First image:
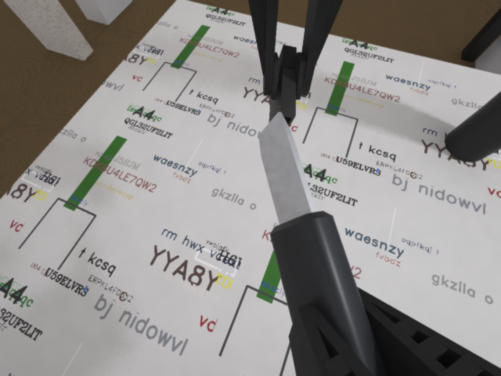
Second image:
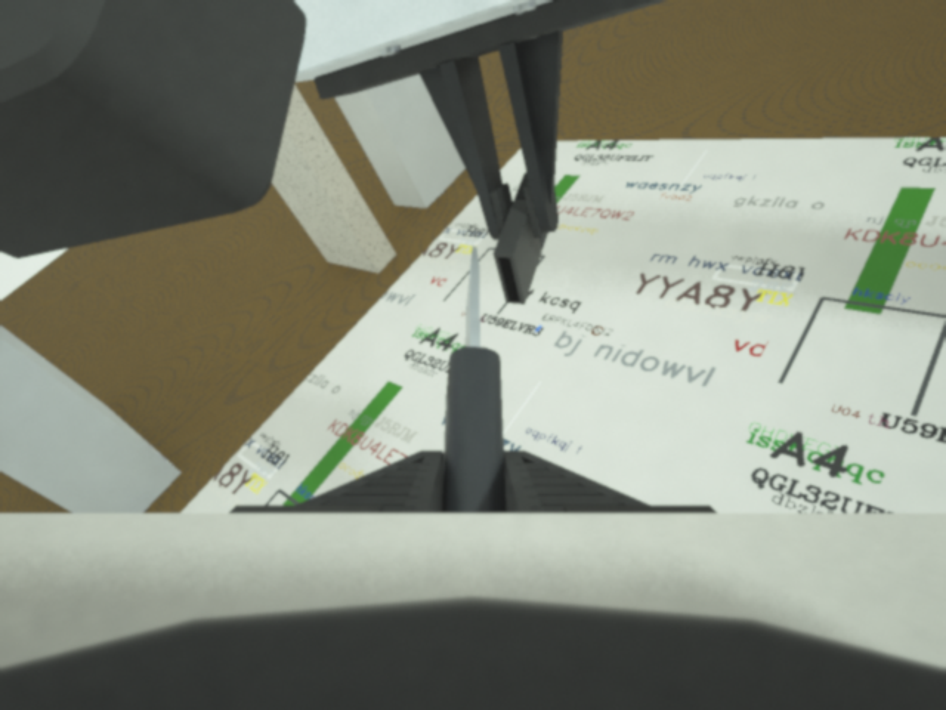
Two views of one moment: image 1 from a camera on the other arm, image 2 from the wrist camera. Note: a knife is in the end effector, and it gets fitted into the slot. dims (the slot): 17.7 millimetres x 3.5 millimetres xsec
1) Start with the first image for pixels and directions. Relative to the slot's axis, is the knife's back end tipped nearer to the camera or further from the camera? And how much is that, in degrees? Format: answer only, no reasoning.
3° further
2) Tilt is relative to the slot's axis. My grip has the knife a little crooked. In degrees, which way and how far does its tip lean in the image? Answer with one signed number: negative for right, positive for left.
17°
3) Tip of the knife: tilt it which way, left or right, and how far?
17° to the right
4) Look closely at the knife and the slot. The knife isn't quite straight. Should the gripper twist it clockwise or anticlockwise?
anticlockwise
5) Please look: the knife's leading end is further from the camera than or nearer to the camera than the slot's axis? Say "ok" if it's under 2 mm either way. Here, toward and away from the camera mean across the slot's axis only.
nearer
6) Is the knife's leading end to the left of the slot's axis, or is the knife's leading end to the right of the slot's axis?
left
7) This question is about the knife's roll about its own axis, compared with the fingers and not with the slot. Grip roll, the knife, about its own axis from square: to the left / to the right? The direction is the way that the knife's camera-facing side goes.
right
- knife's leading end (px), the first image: x=269, y=124
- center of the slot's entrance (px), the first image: x=280, y=130
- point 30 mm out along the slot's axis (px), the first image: x=277, y=200
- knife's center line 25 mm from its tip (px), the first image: x=288, y=190
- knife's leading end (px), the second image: x=472, y=267
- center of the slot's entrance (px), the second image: x=509, y=280
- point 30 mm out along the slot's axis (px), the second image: x=478, y=367
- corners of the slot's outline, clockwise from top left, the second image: x=497, y=257, x=509, y=257, x=520, y=302, x=508, y=301
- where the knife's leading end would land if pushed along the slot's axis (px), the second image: x=478, y=252
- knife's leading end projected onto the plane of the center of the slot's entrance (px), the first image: x=269, y=111
